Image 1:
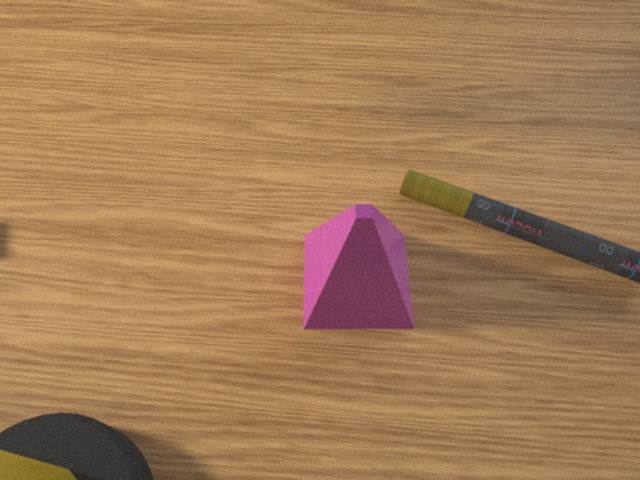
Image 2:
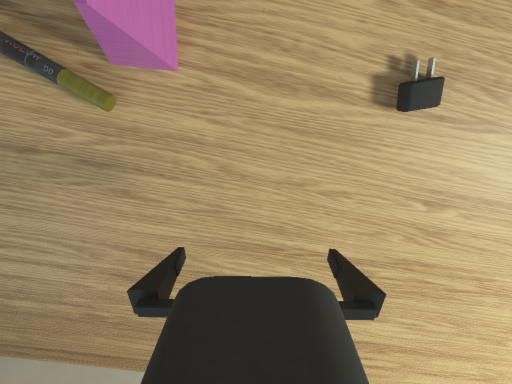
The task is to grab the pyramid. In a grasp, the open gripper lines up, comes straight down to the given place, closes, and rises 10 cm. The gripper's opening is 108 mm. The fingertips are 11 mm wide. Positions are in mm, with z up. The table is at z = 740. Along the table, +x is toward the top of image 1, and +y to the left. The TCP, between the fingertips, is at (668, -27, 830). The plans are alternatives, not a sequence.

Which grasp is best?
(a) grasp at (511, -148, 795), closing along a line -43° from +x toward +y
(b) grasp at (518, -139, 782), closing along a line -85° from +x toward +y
(b)

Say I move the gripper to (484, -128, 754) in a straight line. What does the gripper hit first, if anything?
The pyramid

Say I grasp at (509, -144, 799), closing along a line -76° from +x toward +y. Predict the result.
It slips out as the fingers close.

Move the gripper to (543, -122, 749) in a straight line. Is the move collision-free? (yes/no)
no

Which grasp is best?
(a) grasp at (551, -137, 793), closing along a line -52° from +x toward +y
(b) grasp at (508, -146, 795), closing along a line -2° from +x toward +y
(b)

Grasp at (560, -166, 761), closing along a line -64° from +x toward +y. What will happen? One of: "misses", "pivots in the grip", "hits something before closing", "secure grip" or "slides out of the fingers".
hits something before closing

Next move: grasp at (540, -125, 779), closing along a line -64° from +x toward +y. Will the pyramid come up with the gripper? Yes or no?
No

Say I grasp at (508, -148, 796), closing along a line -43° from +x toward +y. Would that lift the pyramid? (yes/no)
no
